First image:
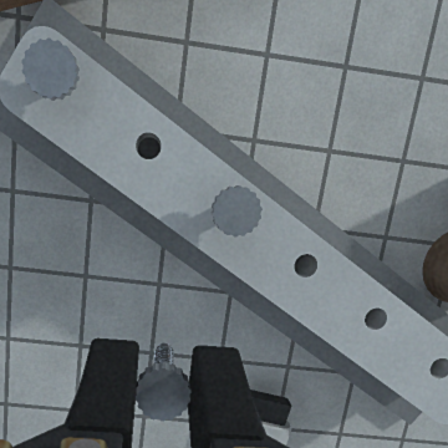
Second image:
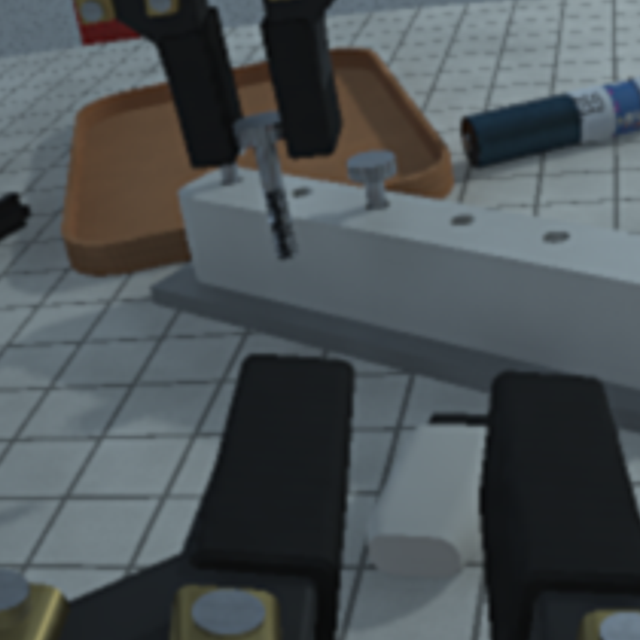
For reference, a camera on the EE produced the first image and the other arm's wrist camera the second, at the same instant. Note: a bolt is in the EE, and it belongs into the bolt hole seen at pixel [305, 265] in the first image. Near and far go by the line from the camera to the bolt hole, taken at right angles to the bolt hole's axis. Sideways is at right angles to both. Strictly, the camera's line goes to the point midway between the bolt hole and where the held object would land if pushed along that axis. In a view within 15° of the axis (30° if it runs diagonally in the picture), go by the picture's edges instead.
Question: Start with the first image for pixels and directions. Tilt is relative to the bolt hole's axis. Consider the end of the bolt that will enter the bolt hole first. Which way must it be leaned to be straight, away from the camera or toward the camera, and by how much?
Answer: Toward the camera, 3°
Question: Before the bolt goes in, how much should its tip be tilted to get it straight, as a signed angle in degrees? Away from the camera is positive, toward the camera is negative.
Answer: -3°
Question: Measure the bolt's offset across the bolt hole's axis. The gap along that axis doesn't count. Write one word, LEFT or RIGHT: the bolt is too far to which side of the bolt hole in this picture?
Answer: LEFT
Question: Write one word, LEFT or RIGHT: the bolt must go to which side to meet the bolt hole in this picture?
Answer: RIGHT
